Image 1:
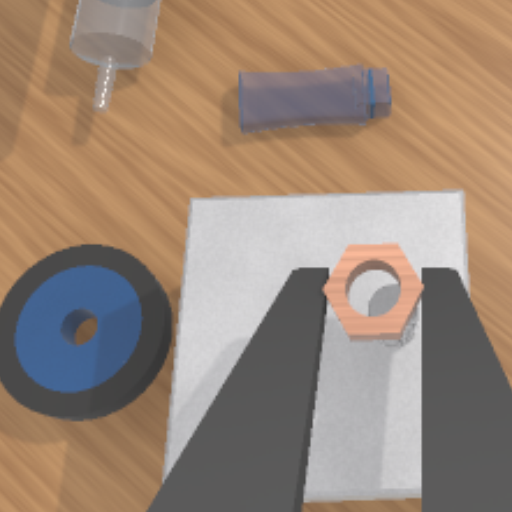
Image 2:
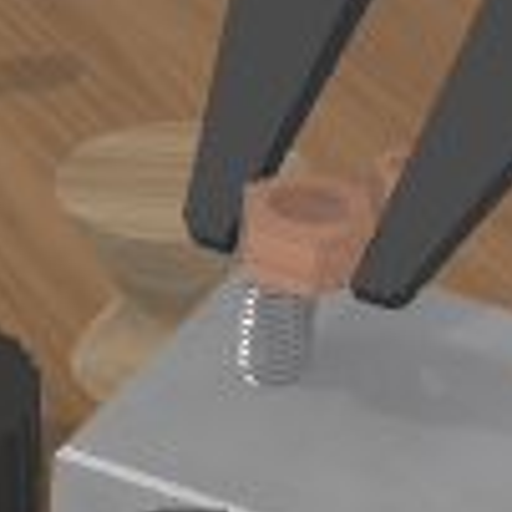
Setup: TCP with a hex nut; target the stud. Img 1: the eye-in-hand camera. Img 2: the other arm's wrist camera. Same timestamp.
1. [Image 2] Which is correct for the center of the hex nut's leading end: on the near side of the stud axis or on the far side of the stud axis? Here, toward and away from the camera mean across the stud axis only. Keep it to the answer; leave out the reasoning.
Near side
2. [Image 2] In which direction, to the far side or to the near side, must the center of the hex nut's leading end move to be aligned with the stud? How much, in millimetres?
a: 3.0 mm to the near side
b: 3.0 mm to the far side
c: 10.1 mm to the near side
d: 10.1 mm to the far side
b
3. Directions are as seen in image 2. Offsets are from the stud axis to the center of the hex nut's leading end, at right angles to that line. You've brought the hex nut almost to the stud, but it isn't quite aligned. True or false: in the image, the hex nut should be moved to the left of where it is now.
True
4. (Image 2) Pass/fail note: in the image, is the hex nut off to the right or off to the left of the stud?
Off to the right
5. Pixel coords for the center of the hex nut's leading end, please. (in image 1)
(375, 296)
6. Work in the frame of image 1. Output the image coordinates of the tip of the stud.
(392, 309)
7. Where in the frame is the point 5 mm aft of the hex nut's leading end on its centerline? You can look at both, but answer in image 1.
(374, 291)
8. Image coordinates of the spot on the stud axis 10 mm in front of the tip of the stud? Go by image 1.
(391, 298)
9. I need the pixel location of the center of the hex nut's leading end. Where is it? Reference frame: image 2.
(302, 261)
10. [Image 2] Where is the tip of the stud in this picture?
(283, 266)
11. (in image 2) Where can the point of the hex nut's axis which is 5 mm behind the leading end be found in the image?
(306, 228)
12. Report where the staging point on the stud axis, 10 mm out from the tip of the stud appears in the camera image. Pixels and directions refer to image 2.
(291, 200)
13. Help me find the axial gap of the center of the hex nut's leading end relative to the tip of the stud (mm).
2.8
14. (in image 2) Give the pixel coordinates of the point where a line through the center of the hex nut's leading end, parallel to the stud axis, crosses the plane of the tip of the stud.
(300, 280)
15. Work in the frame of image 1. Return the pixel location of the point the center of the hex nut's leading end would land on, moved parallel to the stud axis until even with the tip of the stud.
(375, 299)
